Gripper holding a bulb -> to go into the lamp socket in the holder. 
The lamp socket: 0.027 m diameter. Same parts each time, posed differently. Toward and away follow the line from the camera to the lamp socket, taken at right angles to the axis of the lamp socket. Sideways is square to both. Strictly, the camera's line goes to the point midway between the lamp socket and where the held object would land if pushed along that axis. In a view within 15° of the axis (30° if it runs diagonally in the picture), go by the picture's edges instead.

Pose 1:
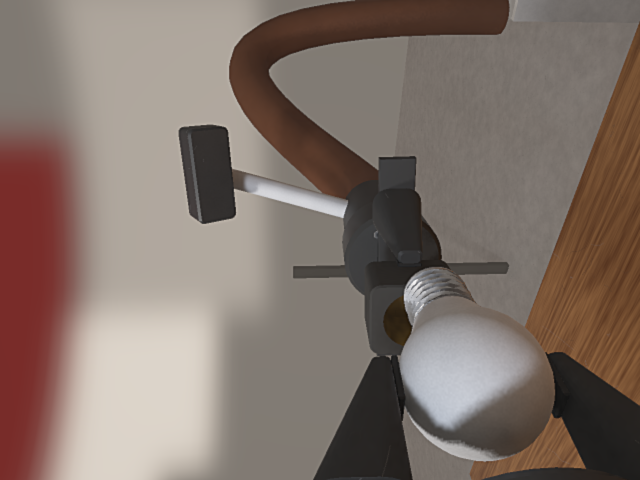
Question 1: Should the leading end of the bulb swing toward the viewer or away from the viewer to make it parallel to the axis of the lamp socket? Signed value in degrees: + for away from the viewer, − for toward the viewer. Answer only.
1
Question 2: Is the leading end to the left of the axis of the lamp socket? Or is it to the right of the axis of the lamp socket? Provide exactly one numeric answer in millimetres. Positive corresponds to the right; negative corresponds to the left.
12.2
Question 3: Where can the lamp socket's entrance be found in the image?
[414, 320]

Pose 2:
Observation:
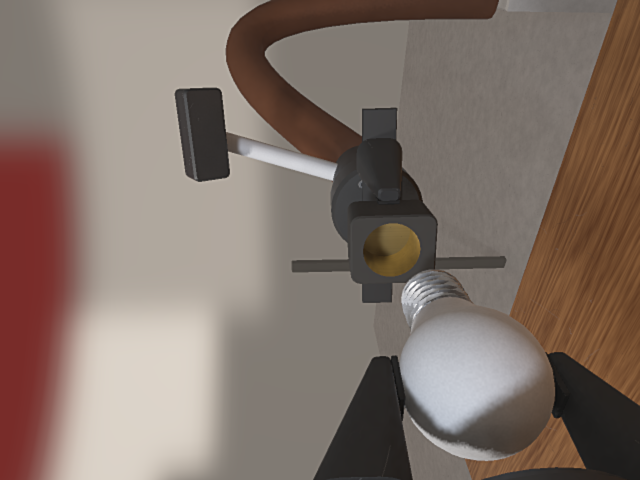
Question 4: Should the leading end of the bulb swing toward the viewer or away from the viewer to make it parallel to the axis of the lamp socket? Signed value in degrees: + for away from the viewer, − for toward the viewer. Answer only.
0
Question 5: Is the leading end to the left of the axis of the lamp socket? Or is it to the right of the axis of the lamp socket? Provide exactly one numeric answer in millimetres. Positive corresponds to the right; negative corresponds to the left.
7.5
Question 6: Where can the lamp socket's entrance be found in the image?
[391, 250]

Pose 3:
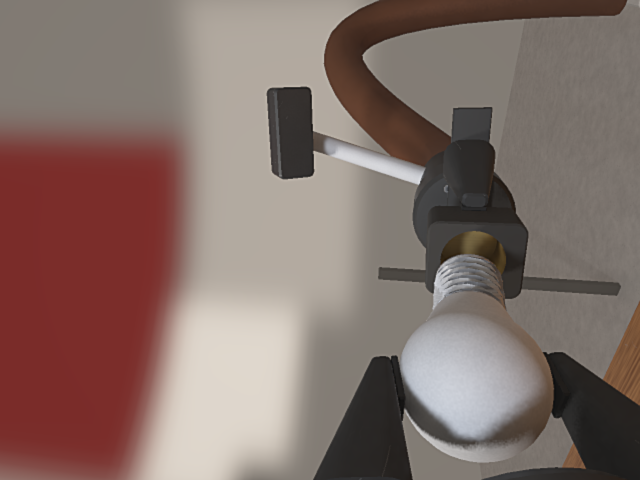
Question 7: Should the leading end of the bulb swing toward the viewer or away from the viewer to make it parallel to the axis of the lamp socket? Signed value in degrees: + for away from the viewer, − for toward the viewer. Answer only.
10
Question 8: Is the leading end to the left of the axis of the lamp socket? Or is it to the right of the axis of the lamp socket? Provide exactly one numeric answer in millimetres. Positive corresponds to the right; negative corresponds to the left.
-3.6
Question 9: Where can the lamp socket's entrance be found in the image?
[472, 260]

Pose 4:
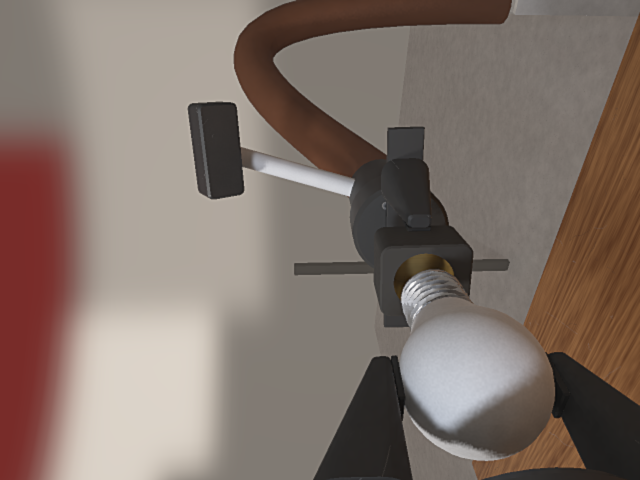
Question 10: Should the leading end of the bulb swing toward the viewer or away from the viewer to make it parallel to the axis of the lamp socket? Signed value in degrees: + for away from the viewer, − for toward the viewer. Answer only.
0
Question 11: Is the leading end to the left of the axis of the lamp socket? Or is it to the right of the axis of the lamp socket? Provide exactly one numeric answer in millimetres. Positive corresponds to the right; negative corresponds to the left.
0.0
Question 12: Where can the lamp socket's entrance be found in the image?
[423, 281]

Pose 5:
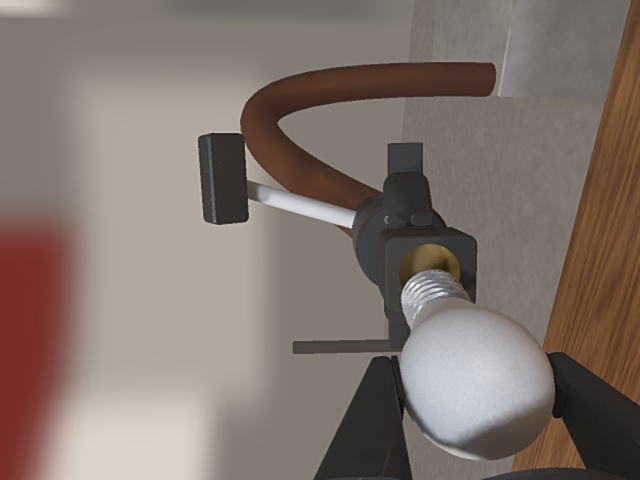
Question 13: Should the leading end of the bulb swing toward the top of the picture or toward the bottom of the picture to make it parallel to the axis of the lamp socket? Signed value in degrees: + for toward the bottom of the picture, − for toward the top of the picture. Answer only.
11
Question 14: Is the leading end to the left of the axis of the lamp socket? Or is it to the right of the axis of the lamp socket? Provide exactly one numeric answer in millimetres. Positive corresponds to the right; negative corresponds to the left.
-2.3
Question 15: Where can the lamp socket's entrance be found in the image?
[429, 274]

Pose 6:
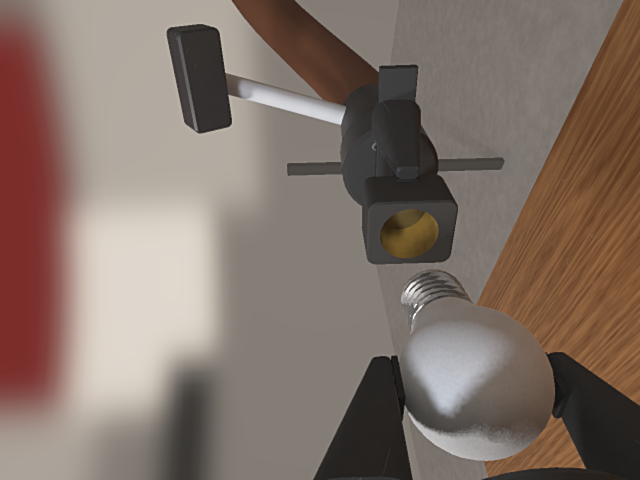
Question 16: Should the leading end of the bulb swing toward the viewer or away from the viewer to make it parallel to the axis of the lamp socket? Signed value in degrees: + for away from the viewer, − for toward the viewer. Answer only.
-13
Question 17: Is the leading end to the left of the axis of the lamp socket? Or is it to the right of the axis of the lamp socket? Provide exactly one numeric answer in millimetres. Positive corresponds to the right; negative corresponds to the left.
0.7
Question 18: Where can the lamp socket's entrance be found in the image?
[409, 234]

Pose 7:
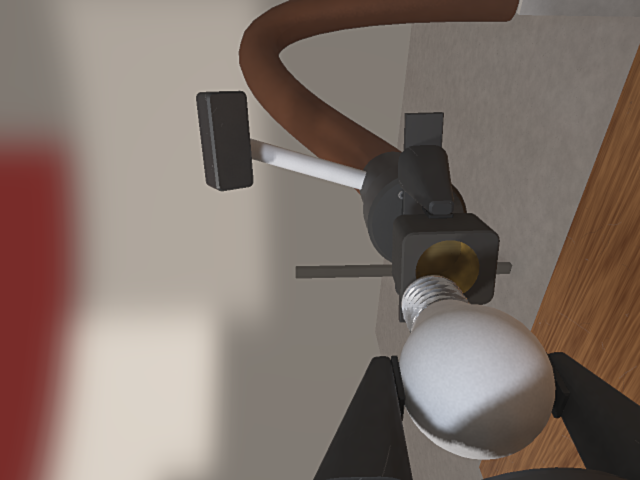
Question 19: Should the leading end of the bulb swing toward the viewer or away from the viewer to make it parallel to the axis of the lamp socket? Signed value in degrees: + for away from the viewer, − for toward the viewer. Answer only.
-3
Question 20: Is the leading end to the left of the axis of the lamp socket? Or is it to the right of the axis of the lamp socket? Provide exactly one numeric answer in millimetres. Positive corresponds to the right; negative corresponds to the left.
-12.4
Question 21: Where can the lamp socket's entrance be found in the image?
[447, 270]
